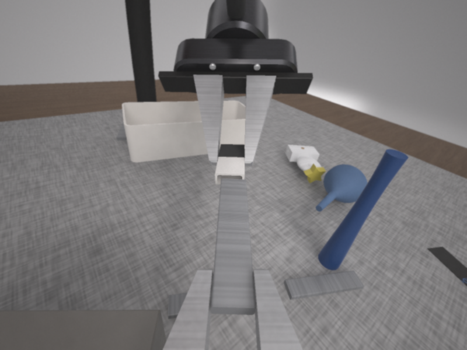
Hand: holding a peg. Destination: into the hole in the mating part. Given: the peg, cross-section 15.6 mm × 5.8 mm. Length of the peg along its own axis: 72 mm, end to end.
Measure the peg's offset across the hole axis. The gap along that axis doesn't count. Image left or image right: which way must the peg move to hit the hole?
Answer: Image left
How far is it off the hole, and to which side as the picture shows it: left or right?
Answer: 2.4 mm to the right
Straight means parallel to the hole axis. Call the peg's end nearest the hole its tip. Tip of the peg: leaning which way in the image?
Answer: Left
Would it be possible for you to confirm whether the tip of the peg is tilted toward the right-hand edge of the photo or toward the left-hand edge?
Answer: It is tilted toward the left-hand edge.
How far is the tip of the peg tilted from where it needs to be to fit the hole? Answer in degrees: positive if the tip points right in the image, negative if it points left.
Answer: -2.5°
